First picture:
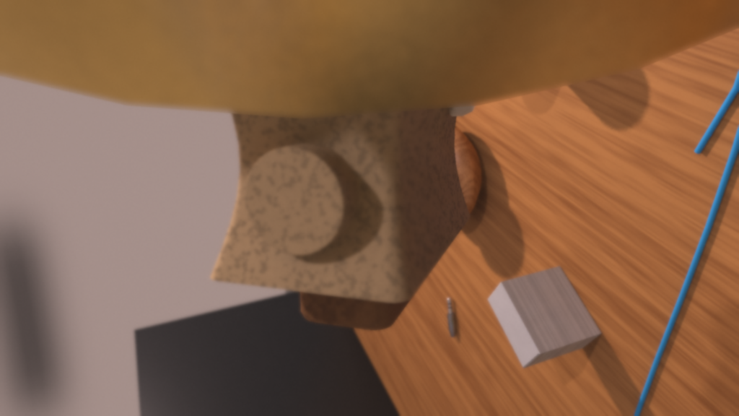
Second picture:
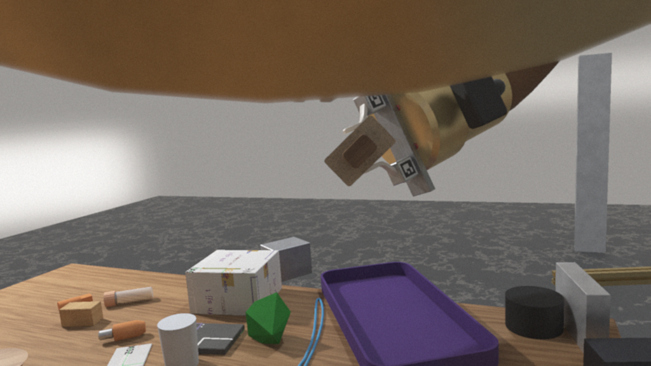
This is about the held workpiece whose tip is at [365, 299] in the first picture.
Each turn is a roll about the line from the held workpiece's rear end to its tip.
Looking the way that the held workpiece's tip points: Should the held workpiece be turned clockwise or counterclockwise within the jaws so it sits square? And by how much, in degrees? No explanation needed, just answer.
19° counterclockwise
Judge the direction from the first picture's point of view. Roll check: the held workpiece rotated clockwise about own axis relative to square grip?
Yes
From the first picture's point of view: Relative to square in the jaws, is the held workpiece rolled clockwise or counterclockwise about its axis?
Clockwise
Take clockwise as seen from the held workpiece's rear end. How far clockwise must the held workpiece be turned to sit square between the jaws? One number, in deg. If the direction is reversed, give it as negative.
-19
